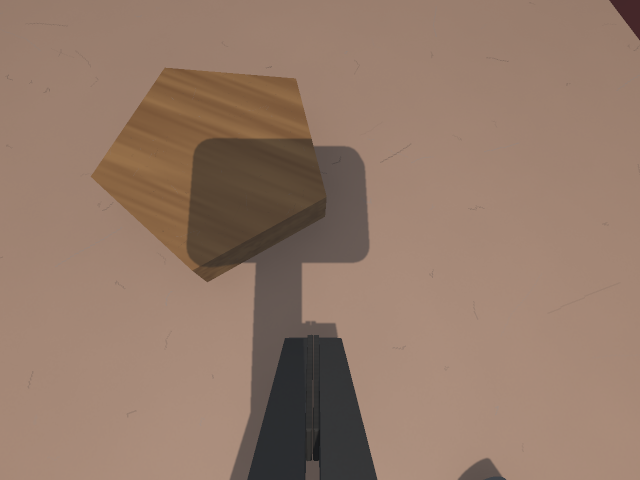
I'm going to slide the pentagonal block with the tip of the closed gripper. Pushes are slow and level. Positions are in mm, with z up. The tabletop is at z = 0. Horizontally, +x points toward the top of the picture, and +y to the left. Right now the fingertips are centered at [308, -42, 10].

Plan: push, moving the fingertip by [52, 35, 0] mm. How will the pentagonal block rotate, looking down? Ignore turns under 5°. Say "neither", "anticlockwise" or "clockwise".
clockwise
